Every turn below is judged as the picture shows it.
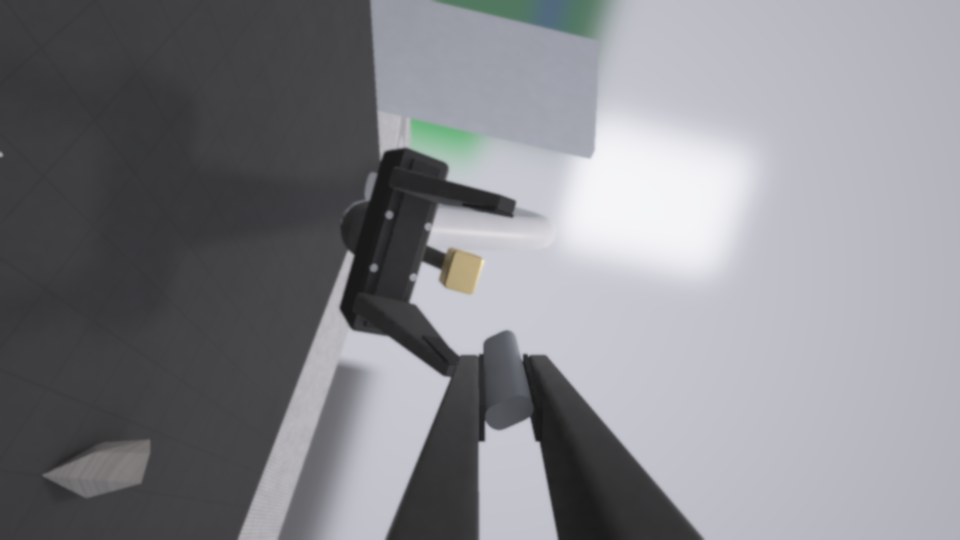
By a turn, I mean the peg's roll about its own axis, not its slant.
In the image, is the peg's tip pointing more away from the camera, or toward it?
Away
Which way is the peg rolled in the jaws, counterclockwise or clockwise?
Counterclockwise
